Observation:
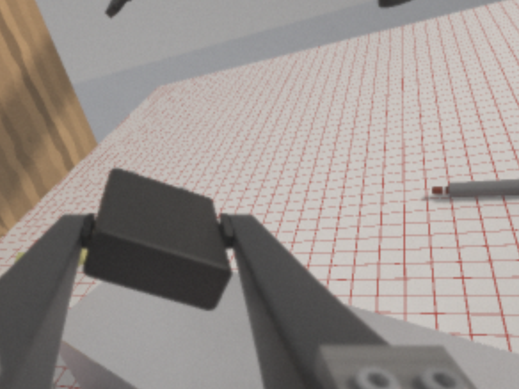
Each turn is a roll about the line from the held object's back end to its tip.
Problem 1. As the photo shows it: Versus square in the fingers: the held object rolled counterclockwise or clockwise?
Clockwise
